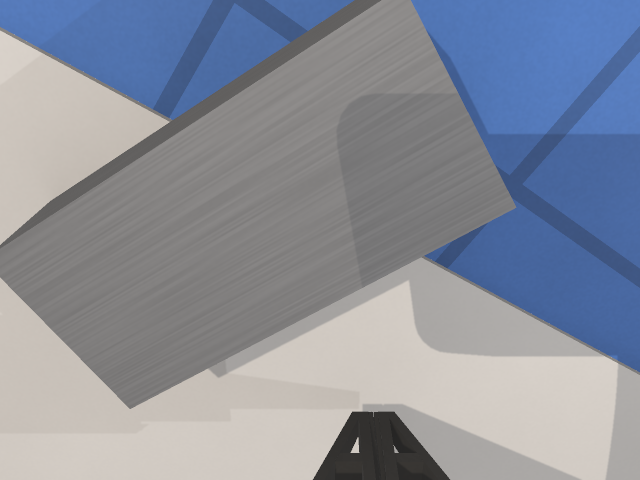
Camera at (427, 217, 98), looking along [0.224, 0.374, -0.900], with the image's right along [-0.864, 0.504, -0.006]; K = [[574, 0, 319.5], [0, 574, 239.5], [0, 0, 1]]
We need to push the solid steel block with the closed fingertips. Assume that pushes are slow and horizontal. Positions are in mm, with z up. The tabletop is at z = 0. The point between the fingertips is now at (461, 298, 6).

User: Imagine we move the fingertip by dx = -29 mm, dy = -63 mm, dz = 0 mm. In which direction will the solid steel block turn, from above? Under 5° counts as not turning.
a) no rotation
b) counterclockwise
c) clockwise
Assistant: b
